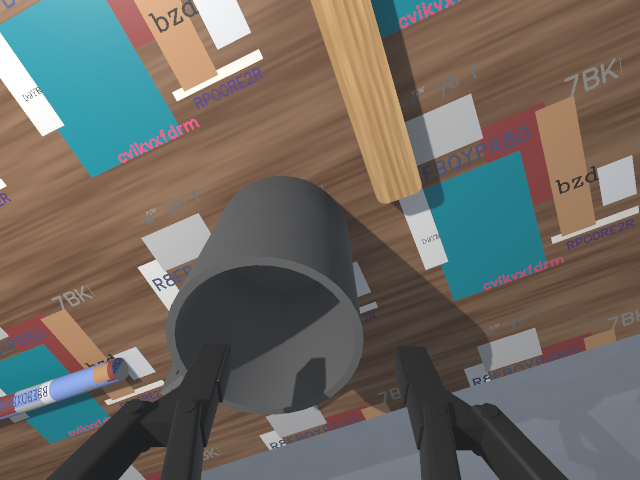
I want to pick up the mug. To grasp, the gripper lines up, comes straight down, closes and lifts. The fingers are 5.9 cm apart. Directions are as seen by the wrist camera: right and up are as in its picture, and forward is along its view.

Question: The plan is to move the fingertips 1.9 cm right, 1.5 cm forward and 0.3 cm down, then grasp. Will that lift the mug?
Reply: No.

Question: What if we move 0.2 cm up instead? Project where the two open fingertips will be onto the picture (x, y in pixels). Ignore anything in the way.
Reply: (230, 349) and (394, 352)

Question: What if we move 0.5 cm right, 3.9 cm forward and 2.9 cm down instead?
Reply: (261, 394) and (391, 395)
